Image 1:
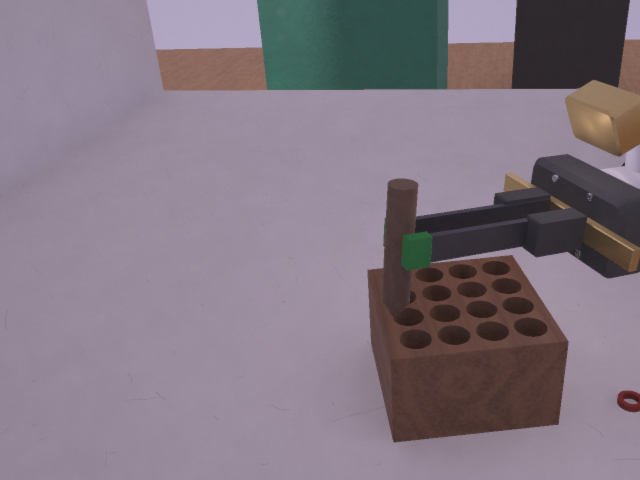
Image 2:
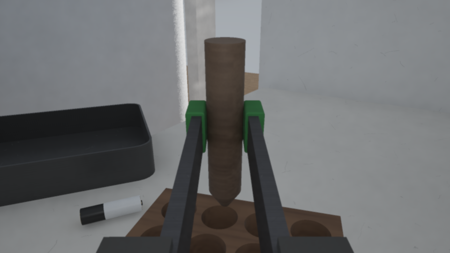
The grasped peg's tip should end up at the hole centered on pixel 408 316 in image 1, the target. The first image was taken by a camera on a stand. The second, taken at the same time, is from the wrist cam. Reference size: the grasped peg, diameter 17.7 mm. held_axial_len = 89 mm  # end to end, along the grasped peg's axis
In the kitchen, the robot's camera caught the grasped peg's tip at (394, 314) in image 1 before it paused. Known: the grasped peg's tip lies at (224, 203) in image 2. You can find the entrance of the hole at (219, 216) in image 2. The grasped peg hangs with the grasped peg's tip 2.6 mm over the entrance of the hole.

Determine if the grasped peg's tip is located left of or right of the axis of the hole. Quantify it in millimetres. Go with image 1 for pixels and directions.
8.6 mm left
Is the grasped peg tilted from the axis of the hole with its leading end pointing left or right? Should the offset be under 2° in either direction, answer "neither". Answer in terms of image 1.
left
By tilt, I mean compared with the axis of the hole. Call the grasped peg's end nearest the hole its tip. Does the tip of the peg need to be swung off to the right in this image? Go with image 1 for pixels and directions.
Yes.
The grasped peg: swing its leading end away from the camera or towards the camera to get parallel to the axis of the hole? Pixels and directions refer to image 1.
away
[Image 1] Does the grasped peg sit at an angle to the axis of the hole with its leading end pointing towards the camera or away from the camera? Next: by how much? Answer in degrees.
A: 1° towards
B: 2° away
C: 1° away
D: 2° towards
D
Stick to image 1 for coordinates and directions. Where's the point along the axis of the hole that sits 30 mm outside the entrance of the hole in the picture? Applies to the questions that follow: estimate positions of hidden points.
(407, 277)
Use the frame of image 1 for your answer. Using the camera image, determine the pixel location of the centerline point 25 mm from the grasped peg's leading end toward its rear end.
(396, 280)
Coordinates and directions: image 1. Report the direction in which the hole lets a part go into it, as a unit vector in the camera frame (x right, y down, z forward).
[0.08, 0.88, 0.48]
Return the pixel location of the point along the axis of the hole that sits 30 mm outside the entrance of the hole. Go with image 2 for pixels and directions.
(218, 167)
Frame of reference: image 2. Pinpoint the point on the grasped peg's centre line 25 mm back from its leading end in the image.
(224, 166)
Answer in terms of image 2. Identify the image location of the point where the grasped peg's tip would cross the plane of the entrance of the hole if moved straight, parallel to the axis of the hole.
(225, 207)
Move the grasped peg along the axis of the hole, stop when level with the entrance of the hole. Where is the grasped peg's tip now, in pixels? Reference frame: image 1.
(394, 317)
